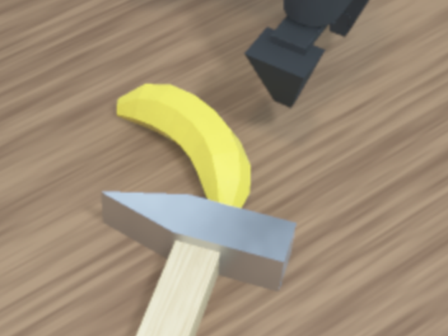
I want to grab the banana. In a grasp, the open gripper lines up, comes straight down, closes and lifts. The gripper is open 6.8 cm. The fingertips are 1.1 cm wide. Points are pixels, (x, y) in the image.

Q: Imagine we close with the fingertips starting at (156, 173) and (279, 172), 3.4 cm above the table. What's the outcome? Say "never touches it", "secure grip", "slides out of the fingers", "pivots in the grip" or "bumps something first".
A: never touches it
